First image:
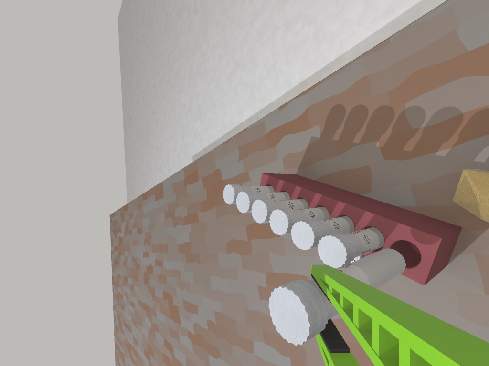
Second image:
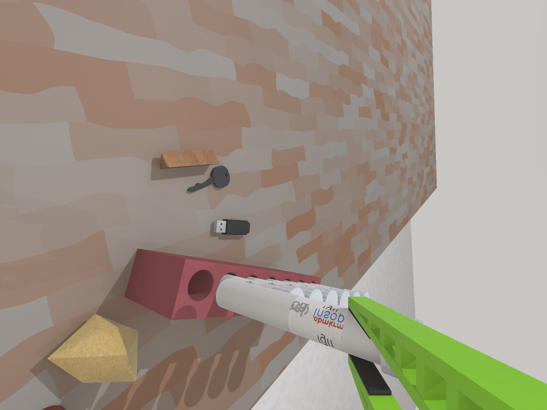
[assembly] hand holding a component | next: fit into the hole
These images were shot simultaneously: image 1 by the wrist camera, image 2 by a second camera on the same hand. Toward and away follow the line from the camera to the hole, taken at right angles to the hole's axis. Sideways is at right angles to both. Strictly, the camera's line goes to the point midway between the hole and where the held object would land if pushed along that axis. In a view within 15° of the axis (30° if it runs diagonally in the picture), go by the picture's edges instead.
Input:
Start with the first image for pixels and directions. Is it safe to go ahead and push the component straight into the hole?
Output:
Yes. It's lined up and straight, so guide it straight in.
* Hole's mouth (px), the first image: (404, 253)
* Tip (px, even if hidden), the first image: (391, 261)
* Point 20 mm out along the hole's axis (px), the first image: (394, 259)
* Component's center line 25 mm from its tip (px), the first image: (375, 269)
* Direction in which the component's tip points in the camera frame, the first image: [0.78, 0.00, 0.62]
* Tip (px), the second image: (225, 292)
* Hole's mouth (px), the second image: (201, 285)
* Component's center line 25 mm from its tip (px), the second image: (256, 301)
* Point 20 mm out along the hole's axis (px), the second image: (221, 291)
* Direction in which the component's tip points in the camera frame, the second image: [-0.78, 0.00, 0.62]
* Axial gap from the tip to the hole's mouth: 24.3 mm
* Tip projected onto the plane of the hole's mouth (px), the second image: (201, 285)
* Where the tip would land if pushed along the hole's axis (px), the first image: (404, 254)
